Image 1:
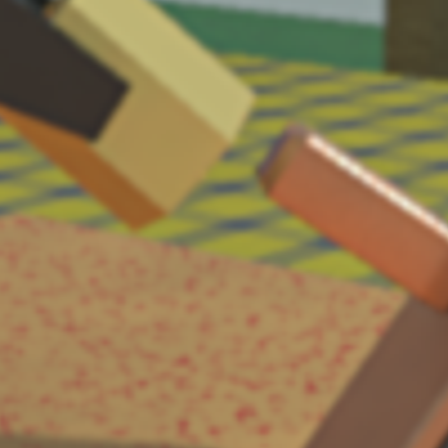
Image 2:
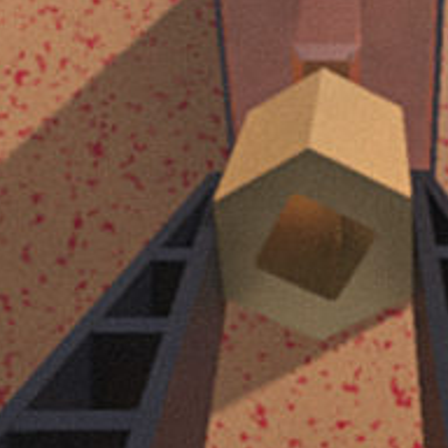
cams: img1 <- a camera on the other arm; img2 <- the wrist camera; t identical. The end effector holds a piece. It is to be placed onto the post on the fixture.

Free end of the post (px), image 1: (273, 151)
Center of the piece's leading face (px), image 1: (196, 165)
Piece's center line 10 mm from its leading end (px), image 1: (137, 113)
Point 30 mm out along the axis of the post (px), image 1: (78, 19)
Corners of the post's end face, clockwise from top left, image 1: (287, 120), (294, 132), (258, 183), (253, 170)
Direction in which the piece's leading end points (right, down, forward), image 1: [0.74, 0.66, 0.12]
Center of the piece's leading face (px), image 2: (327, 149)
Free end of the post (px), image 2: (326, 81)
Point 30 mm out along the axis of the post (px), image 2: (317, 200)
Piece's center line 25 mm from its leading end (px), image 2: (315, 241)
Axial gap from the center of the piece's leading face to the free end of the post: 0.0072 m
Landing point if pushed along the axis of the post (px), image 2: (328, 124)
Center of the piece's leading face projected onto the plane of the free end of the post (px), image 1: (242, 196)

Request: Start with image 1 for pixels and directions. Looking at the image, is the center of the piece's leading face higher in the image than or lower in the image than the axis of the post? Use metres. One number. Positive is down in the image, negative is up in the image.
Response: 0.0068

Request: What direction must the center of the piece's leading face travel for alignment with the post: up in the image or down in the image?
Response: Up

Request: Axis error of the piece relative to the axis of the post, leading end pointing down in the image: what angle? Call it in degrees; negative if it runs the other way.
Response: 6.9

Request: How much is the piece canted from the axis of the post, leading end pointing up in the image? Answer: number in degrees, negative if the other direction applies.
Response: -6.9

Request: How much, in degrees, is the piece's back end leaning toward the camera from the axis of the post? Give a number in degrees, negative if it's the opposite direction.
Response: 0.0

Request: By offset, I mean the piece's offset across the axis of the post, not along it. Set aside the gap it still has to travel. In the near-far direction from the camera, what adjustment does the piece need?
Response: Move it nearer the camera.

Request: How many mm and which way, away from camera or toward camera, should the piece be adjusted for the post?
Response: 0.7 mm toward the camera.

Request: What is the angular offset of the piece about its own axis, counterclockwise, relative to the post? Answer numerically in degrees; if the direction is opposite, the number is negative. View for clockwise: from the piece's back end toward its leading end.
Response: -28.6

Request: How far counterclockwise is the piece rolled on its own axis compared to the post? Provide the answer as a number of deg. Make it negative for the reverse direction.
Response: -28.6
